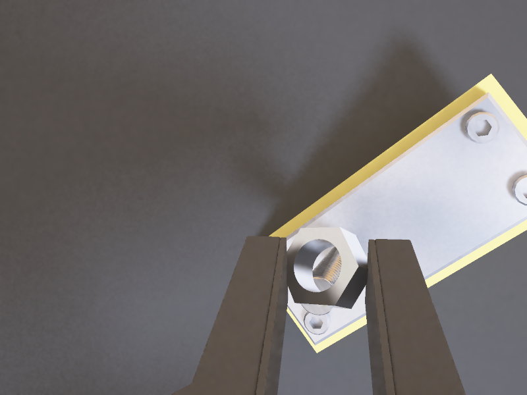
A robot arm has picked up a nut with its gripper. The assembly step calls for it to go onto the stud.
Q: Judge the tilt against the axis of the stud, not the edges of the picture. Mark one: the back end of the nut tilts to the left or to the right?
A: left
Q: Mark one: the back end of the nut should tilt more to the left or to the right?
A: right
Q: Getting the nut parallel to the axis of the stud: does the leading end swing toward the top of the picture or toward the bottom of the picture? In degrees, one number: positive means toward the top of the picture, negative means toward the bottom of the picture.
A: 23
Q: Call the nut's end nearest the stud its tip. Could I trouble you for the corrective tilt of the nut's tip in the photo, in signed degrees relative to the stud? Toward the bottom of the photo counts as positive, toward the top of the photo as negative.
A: -23°
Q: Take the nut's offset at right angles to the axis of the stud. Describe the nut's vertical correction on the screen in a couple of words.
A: Move it down
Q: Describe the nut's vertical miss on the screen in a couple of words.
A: Too far up
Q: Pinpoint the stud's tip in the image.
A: (316, 296)
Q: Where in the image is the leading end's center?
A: (334, 271)
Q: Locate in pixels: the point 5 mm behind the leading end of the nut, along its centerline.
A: (321, 266)
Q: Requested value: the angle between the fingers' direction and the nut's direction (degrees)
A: 50
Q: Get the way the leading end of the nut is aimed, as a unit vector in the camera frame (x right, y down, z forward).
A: [0.55, 0.25, 0.80]
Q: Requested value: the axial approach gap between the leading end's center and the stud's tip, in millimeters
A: 5.7
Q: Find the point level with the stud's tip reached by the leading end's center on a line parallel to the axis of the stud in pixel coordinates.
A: (341, 262)
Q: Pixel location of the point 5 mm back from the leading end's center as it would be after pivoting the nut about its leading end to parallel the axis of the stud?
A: (328, 279)
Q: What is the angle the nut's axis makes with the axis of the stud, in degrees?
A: 28
